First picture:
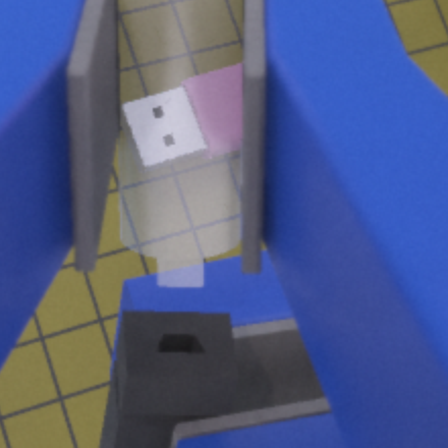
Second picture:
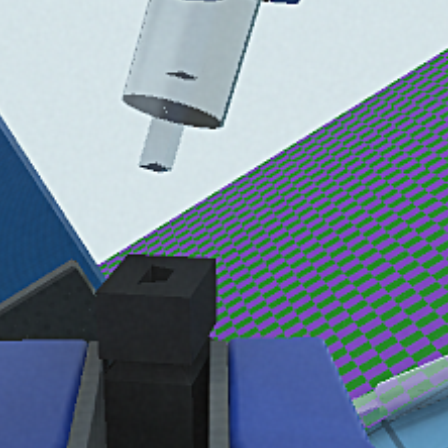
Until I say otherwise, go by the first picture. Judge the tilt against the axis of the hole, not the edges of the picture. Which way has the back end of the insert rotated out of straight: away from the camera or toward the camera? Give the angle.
Away from the camera, 15°
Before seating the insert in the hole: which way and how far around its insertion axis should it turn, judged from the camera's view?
counterclockwise 8°
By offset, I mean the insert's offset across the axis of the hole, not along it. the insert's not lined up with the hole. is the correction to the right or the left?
to the right
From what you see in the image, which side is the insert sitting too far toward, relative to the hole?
The left
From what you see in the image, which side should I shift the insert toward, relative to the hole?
The right
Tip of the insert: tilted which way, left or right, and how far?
10° to the right
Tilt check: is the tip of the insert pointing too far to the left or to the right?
right
